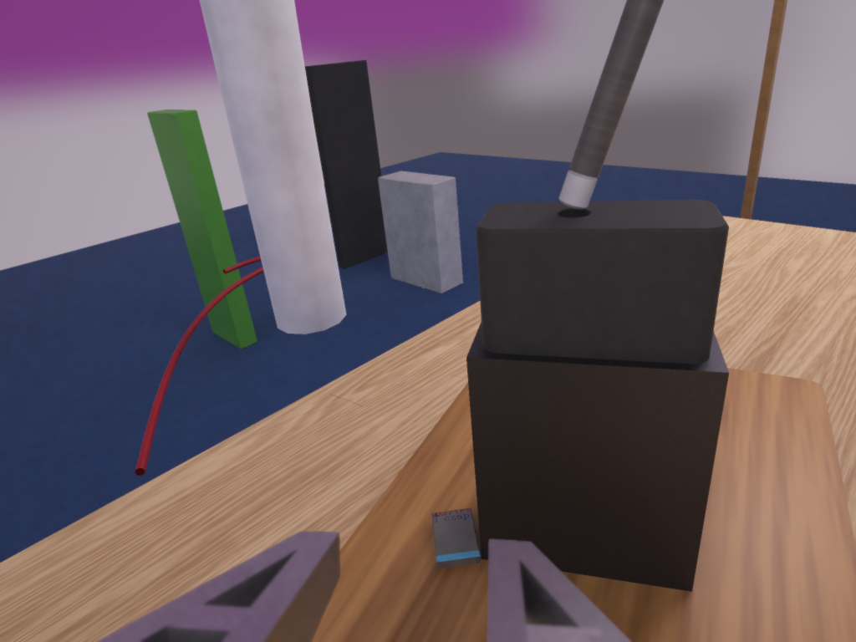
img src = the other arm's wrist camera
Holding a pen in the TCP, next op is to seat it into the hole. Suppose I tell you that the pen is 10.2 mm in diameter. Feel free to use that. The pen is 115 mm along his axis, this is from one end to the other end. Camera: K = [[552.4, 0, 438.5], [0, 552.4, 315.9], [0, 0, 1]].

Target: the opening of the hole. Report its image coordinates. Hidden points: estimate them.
(573, 212)
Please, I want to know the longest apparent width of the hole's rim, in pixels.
32
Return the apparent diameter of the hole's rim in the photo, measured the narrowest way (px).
9
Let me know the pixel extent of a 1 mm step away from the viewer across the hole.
0.8
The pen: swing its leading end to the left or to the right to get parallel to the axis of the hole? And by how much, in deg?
18° right
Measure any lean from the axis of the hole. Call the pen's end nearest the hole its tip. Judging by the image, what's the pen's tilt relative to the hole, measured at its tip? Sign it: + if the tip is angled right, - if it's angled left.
-18°
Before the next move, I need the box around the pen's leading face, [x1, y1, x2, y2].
[560, 200, 583, 209]
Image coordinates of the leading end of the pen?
(572, 205)
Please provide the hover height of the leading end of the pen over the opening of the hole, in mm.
3.0
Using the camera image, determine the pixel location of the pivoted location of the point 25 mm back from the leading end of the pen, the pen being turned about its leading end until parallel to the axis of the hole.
(573, 129)
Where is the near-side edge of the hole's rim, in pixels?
(573, 217)
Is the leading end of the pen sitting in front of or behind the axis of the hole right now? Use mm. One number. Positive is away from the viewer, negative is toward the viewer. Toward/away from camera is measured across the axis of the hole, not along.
-0.6
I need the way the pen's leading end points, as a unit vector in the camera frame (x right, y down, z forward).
[-0.23, 0.86, 0.45]
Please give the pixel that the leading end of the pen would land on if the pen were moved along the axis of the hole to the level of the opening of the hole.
(572, 213)
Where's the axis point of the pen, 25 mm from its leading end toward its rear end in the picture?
(598, 131)
